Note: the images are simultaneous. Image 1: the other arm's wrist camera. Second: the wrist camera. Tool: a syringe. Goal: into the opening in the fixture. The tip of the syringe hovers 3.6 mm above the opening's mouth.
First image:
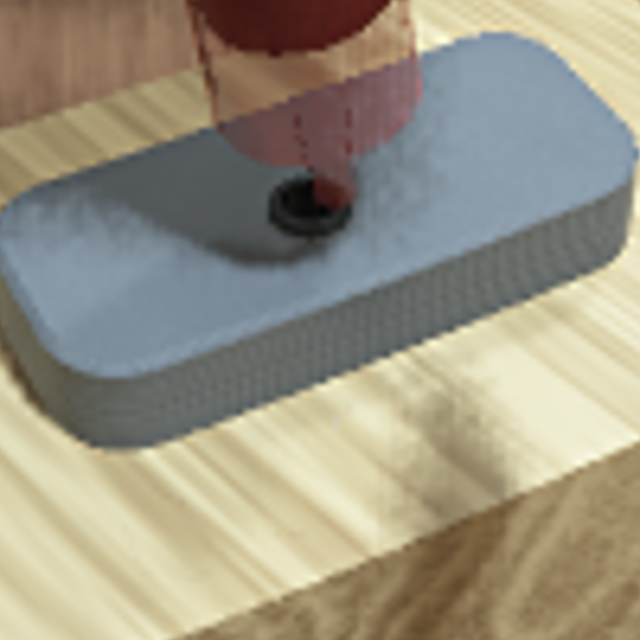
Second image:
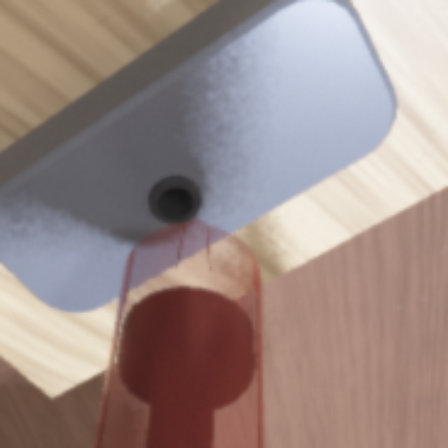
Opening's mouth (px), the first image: (309, 200)
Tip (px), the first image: (336, 195)
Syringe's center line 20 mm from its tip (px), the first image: (306, 45)
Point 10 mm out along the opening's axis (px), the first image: (308, 129)
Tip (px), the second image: (195, 229)
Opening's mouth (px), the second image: (175, 203)
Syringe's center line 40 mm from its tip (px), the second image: (182, 408)
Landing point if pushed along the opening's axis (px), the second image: (193, 216)
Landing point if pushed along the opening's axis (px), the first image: (336, 220)

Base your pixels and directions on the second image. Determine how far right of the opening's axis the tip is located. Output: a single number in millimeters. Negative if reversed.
+3

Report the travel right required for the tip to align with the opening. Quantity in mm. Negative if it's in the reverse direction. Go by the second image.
-3

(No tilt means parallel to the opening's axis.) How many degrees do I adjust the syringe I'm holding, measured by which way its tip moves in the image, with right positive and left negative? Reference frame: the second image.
-8°

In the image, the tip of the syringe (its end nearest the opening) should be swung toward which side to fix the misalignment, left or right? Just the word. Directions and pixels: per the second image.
left

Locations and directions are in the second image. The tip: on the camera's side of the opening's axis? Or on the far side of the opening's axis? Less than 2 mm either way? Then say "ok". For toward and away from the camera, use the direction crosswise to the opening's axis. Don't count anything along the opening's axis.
Far side

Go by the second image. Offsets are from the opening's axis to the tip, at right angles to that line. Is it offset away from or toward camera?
Away

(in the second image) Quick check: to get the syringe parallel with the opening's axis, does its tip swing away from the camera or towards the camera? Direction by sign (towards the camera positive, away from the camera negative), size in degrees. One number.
+1
